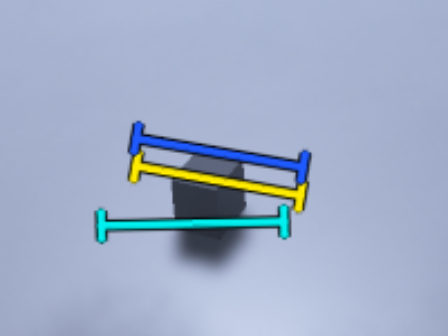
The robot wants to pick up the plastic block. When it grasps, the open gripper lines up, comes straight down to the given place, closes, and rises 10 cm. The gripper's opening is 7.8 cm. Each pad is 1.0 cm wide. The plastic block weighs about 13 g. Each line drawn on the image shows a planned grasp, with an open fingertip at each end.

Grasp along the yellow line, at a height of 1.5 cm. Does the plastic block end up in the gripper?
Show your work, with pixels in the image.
Open fingertips: [136, 166] and [300, 195]
Way in: clear.
The fingers overlap it by 1.1 cm from their tips.
Width at the pads: 2.1 cm
Once gripped, the pads press on it head-on.
Weight: about 13 g
Center of mass: [209, 193], 0.9 cm horizontally from the middle of where it's gripped
The pads can hold that.
Answer: Yes
